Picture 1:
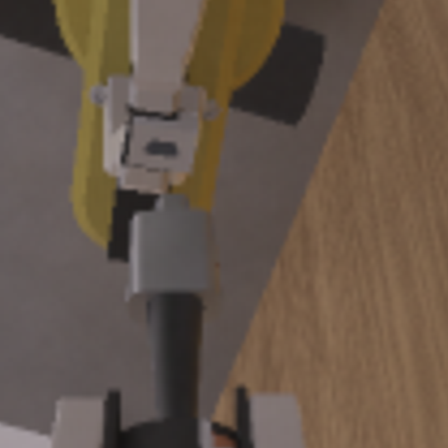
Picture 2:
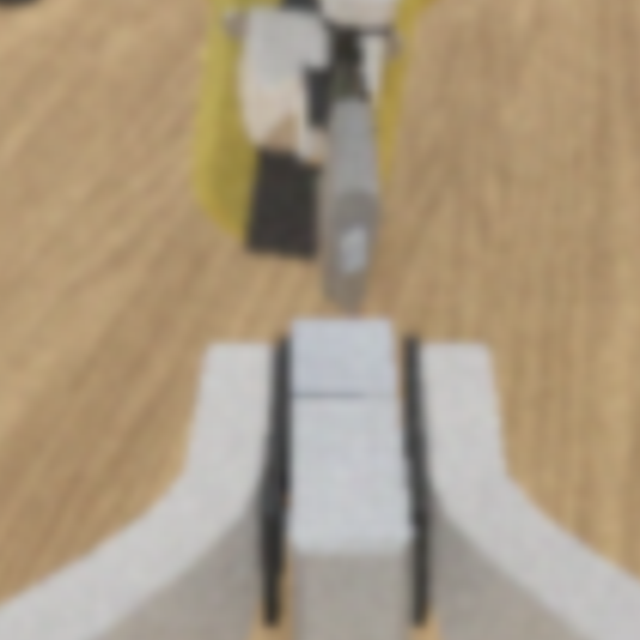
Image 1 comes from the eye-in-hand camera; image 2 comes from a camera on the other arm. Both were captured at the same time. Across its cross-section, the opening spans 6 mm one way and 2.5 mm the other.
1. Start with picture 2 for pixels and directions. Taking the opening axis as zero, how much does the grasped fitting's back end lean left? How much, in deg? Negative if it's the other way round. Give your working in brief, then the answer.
Tip at [351, 292]
50 mm back along its center line: [346, 110]
If it were straight, that would be at [340, 95]
The difference has a component of 4.8 px right
At about 8.83 px/mm, that's 4.8 / 8.83 = 0.5 mm
Its back end leans asin(0.5 / 50) = 1° that way, so its tip points left
Final answer: -1

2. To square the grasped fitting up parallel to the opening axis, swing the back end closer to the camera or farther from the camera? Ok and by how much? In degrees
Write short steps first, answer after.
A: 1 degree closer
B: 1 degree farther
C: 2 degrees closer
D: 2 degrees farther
Tip at [351, 292]
50 mm back along its center line: [346, 110]
If it were straight, that would be at [340, 95]
The difference has a component of 15.1 px farther from the camera
At about 8.2 px/mm, that's 15.1 / 8.2 = 1.8 mm
Its back end leans asin(1.8 / 50) = 2° that way, so its tip points closer to the camera
Final answer: C

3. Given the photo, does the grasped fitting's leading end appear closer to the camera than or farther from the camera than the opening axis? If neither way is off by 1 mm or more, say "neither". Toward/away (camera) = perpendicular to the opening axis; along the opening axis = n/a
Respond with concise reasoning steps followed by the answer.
Picture 2: tip at [351, 292], opening at [342, 382]
Picture 1: tip at [172, 199], opening at [162, 148]
Let g be the gap along the axis, d the offset away from picture 2's camera, and s the offset to the right in picture 2
s ≈ 1.1 mm
In picture 2 it looks 7.7 mm out along the axis: 0.49 g - 0.87 d + 0.01 s = 7.7
In picture 1 it looks 2.4 mm across the axis (right is positive): 1.0 d - 0.07 s = 2.4
Solving: g = 20.1 mm, d = 2.5 mm
Final answer: farther
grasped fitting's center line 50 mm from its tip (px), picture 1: [175, 362]
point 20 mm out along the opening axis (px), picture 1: [157, 190]
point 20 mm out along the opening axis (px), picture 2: [337, 267]
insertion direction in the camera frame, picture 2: [0.03, 0.35, -0.94]
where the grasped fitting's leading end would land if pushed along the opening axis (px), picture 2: [358, 410]
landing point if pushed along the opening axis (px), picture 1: [175, 157]
